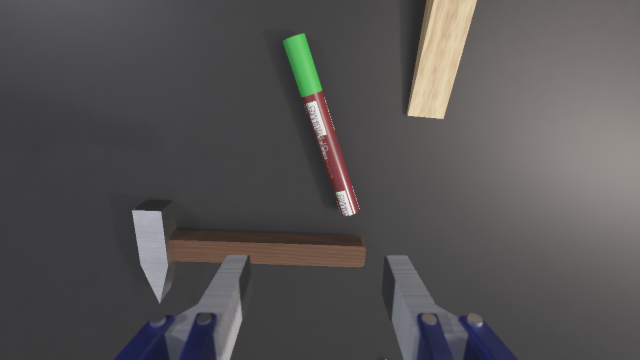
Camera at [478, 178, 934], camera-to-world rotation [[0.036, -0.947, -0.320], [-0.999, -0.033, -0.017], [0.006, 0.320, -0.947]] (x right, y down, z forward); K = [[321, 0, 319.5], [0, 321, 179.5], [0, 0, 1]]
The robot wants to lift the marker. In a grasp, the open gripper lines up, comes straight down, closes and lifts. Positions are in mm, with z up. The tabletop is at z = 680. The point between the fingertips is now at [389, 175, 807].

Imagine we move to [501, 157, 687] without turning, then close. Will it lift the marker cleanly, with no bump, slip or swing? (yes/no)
no
